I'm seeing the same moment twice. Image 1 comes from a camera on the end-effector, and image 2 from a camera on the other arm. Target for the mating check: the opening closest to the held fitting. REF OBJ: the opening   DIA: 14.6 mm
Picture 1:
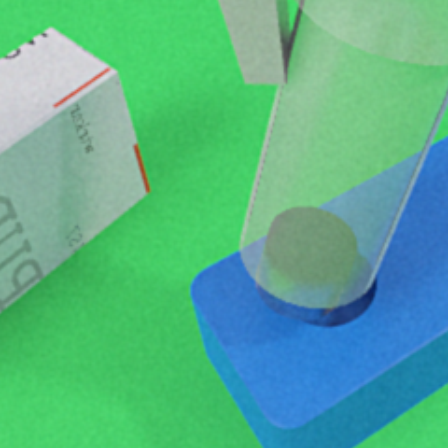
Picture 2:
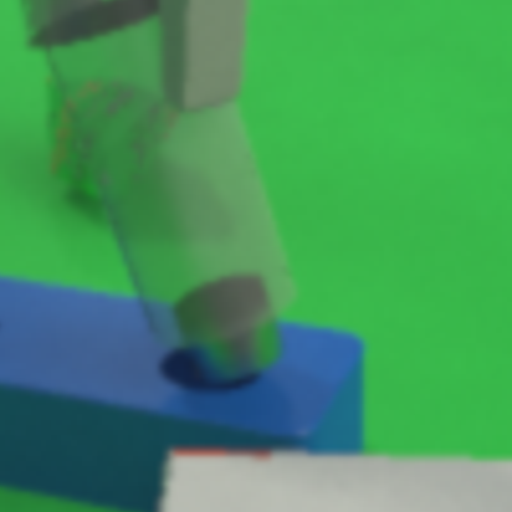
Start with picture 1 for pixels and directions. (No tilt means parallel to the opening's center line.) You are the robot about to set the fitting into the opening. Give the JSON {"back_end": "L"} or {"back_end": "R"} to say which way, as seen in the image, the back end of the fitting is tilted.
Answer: {"back_end": "R"}

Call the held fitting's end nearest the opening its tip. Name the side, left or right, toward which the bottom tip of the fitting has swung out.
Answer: left

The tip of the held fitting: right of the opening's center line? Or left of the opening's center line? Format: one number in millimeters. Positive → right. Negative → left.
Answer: -4.9

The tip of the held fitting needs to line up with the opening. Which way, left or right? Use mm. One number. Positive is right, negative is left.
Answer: 4.9

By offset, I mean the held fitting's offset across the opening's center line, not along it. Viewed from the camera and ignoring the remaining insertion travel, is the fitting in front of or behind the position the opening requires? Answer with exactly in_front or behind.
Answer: in_front

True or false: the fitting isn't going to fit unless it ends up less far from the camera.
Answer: False

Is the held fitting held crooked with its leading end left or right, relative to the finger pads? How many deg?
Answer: 16 degrees left

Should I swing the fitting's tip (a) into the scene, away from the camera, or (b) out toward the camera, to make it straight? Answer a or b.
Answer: a

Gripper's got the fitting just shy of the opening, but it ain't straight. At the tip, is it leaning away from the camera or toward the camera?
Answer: Toward

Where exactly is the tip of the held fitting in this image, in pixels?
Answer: (297, 287)

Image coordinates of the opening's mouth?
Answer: (329, 284)

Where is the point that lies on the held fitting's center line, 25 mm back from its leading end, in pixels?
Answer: (338, 164)

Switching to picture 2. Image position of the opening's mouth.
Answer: (211, 366)

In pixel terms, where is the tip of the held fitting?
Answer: (241, 362)

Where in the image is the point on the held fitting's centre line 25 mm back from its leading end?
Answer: (183, 197)

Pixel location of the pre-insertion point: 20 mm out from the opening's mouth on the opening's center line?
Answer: (209, 237)

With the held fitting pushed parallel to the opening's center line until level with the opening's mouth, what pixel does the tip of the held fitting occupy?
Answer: (241, 376)

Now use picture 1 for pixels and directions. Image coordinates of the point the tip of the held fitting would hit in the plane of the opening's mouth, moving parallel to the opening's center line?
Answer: (298, 295)
